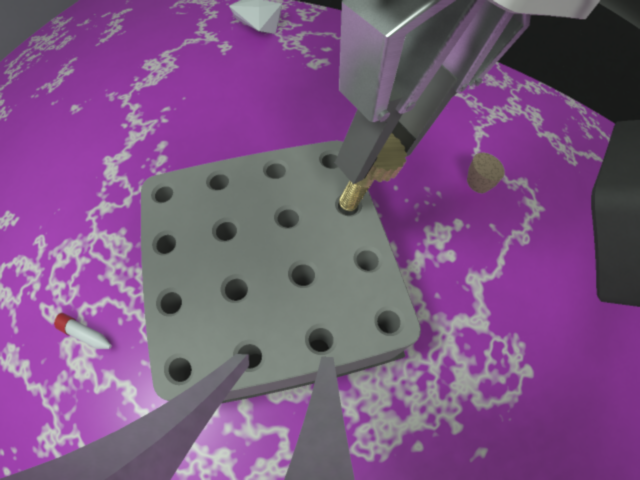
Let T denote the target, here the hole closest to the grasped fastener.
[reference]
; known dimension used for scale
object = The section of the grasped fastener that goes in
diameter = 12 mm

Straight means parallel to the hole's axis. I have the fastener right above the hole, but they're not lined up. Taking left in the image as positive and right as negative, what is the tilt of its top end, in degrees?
-11.4°

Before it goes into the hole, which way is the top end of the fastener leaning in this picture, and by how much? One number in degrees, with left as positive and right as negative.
-11.4°
